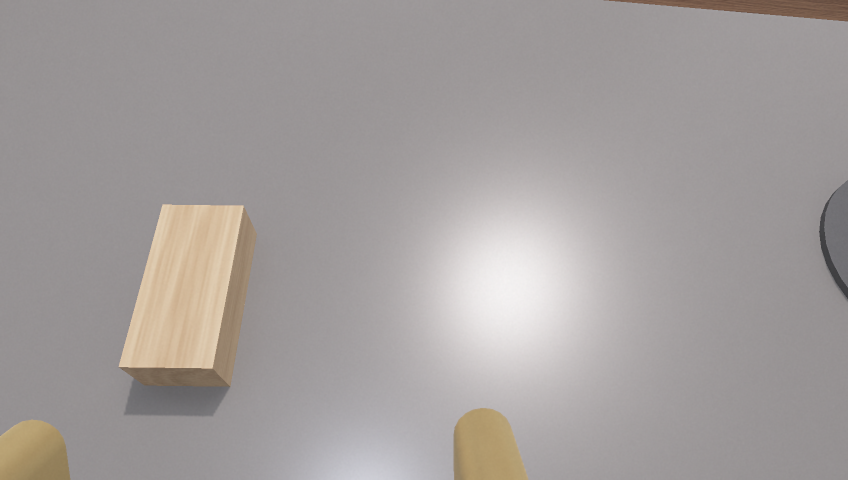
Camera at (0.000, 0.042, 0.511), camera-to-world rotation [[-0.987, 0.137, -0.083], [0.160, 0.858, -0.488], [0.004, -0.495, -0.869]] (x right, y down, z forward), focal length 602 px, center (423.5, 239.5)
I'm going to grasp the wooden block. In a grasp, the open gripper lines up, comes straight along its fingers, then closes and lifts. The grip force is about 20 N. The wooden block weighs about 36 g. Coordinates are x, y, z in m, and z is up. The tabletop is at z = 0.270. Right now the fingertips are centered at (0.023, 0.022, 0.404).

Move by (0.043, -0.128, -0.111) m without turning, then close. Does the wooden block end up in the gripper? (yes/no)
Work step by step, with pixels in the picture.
Open fingertips: (138, 217) and (287, 214)
Their height above the table: 0.023 m
Way in: clear.
The fingers overlap it by 0.010 m from their tips.
Width at the pads: 0.035 m
Once gripped, the pads press on it about 10° from head-on.
Weight: about 36 g
Center of mass: (195, 293)
The pads can hold that.
Answer: yes
